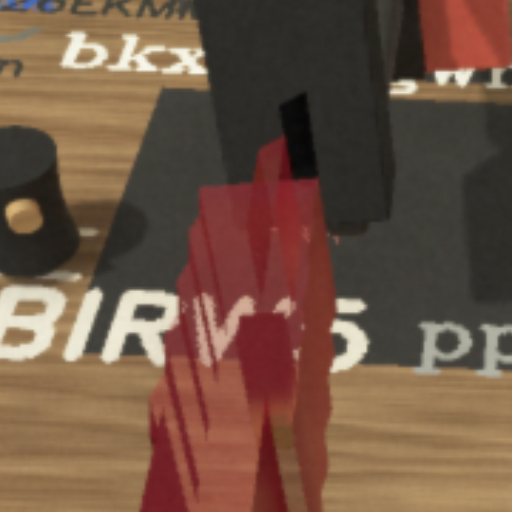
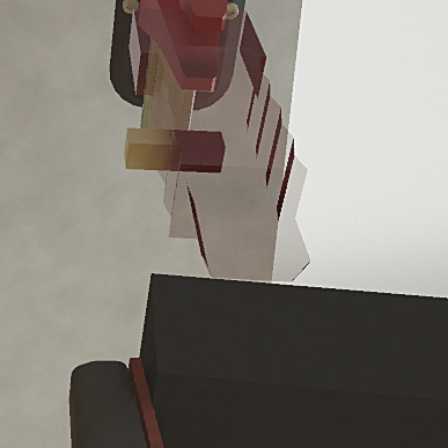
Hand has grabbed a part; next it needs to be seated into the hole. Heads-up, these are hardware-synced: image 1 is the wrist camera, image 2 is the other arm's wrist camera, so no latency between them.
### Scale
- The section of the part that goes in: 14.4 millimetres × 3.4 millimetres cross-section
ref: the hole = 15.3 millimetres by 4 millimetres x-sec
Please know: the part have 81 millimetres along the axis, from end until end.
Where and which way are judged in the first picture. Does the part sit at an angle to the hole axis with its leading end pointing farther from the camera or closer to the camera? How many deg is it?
1.6° closer

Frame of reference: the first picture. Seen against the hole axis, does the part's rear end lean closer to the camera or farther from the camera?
farther

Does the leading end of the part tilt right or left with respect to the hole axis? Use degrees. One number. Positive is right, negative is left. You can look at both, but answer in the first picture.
-3.4

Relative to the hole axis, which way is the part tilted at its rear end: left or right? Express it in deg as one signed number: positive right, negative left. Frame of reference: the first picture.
3.4

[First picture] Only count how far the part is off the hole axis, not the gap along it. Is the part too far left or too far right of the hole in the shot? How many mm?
Left, 1.1 mm

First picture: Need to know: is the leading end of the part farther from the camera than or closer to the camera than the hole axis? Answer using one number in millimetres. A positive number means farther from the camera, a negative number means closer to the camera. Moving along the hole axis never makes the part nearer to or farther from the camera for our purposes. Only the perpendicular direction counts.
-2.4

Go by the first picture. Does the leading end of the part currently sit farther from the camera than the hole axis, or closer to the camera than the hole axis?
closer
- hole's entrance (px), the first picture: (299, 143)
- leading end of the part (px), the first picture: (279, 184)
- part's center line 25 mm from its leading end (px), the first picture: (264, 294)
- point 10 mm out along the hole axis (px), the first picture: (291, 175)
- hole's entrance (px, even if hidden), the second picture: (252, 356)
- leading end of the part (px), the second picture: (254, 270)
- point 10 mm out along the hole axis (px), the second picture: (241, 304)
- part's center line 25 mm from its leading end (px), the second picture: (226, 171)
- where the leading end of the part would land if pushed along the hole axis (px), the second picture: (274, 359)
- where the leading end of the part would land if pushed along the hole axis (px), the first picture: (295, 125)

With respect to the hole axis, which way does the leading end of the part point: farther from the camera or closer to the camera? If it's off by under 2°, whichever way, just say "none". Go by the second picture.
farther
